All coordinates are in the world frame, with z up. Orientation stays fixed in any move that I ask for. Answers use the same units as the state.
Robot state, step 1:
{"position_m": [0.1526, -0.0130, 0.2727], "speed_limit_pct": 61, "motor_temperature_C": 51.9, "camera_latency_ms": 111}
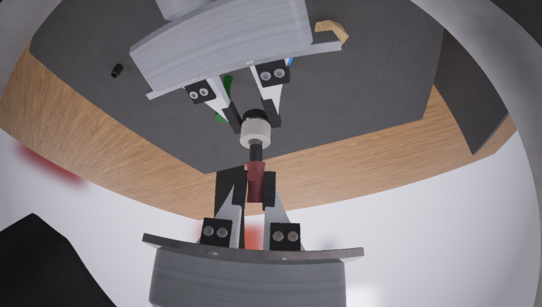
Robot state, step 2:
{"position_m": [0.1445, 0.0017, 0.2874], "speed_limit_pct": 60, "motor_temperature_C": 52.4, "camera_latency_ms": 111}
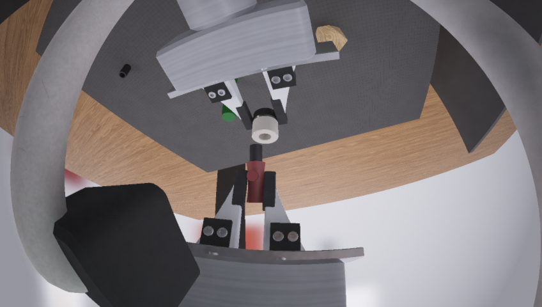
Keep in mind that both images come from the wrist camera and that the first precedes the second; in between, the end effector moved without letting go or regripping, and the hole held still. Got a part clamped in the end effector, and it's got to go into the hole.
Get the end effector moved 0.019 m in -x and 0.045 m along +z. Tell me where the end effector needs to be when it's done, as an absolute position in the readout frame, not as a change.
[0.1255, 0.0017, 0.3324]
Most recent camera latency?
111 ms
